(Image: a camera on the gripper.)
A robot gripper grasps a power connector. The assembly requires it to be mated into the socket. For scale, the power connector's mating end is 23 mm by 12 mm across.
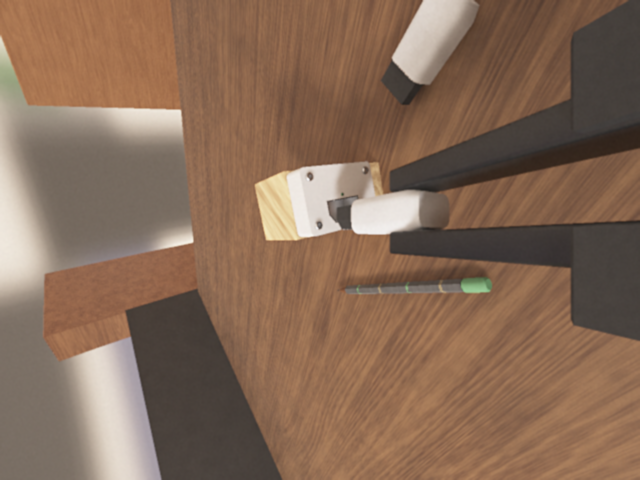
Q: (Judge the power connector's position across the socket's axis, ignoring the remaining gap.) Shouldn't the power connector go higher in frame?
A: Yes
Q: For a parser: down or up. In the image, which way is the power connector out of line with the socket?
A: down
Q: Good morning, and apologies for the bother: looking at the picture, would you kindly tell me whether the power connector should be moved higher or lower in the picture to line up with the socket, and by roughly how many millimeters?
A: Higher, by 6 mm
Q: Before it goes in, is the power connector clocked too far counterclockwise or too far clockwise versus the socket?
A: clockwise
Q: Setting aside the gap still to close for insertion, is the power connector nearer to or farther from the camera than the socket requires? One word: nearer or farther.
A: nearer
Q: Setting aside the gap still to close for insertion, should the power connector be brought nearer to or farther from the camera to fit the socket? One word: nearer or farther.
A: farther
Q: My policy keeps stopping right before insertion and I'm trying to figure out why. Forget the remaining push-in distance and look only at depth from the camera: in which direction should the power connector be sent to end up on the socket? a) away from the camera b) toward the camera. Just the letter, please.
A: a
